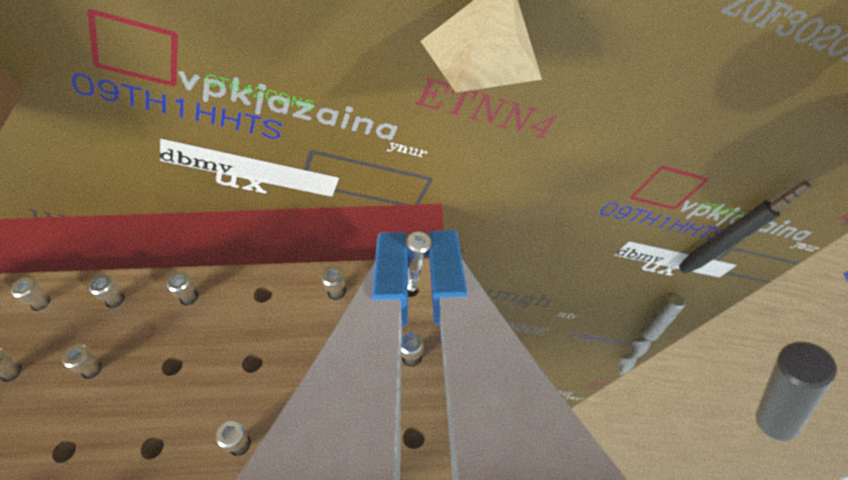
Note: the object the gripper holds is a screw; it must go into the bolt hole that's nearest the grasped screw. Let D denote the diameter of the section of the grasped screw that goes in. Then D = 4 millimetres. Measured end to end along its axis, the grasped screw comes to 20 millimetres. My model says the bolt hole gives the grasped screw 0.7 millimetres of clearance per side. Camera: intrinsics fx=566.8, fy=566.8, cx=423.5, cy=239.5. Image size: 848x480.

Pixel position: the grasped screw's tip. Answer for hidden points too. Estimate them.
[410, 284]
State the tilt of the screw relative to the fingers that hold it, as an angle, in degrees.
65°
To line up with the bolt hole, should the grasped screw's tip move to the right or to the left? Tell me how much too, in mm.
left, 0.1 mm
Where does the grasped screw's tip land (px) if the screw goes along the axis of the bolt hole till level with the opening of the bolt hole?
[411, 296]
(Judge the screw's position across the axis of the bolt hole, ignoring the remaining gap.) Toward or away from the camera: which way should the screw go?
Away from the camera
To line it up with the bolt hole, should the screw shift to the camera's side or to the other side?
the other side
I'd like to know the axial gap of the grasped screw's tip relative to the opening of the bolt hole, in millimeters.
6.3 mm
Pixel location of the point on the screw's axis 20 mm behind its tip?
[419, 241]
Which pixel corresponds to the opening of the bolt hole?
[410, 289]
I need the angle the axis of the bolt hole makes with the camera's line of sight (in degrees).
32°
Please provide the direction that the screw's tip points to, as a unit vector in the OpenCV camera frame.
[-0.12, 0.60, 0.79]
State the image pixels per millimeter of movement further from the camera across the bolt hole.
3.0
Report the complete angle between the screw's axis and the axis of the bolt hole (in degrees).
8°
